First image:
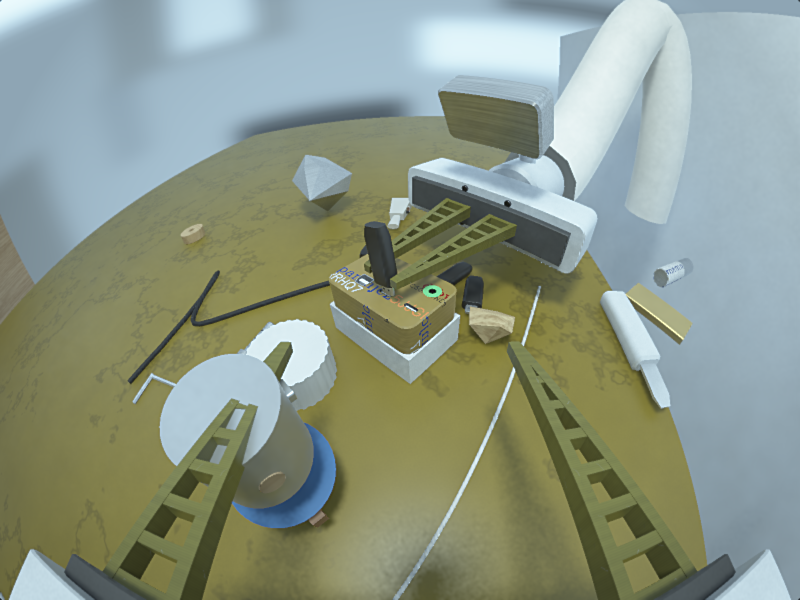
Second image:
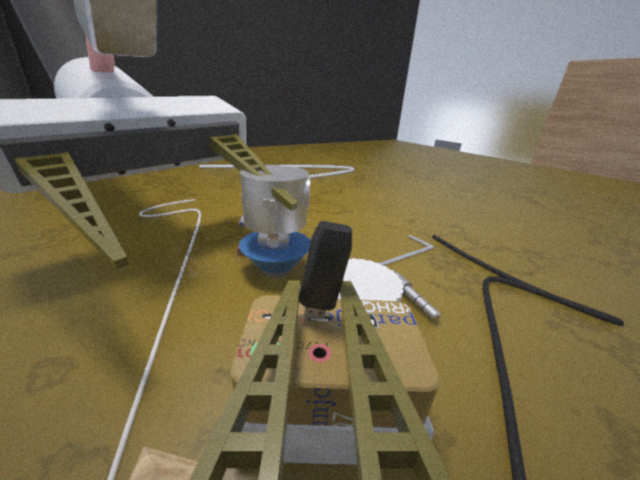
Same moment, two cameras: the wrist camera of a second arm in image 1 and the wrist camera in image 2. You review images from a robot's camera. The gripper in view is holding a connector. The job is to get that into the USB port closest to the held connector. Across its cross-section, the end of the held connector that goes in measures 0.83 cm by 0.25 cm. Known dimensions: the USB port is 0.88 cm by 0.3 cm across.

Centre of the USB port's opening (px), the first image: (385, 292)
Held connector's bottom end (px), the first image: (389, 293)
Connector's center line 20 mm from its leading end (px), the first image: (382, 259)
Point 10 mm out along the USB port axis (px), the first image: (384, 277)
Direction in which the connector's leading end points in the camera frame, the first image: [0.16, 0.82, 0.56]
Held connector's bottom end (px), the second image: (313, 316)
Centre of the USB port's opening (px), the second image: (319, 318)
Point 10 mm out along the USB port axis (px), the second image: (321, 297)
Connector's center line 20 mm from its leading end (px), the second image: (324, 274)
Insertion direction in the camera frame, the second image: [-0.05, 0.89, 0.45]
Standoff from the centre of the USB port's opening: 0.7 mm
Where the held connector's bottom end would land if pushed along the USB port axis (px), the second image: (313, 318)
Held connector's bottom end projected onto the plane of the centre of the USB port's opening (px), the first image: (389, 294)
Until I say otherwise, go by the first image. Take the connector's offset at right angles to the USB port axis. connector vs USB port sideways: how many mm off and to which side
1.6 mm, right
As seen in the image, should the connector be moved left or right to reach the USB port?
Left
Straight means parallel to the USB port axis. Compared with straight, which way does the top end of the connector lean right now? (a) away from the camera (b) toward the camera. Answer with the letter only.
a
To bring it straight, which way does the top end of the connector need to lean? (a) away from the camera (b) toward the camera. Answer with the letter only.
b
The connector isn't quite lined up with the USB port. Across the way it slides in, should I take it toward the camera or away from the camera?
away
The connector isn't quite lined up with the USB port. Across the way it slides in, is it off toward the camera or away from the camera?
toward
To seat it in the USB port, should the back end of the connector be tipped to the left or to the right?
right
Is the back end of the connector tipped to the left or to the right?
left
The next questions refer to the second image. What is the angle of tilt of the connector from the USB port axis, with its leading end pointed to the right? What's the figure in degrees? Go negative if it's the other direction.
-8.1
